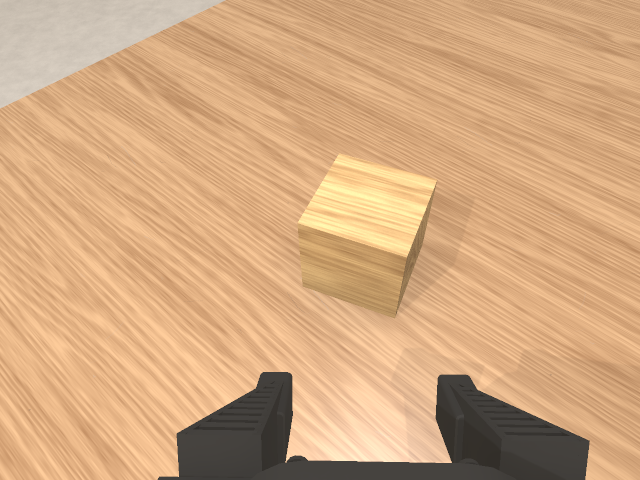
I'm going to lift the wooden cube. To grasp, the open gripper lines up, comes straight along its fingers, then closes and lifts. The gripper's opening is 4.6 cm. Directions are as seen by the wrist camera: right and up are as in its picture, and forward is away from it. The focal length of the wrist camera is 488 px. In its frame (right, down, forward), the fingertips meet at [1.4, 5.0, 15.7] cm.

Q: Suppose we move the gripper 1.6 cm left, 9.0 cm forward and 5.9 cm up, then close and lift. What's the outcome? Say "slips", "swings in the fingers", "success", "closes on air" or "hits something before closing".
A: hits something before closing

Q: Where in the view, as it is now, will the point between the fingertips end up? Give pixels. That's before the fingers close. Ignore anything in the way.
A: [317, 223]

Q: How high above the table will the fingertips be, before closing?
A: 5.7 cm
